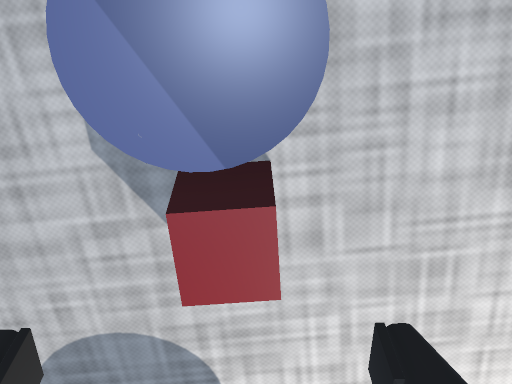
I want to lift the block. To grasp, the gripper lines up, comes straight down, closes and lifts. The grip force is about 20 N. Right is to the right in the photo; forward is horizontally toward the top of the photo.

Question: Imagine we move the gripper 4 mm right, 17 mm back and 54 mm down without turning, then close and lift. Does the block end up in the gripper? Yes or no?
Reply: No
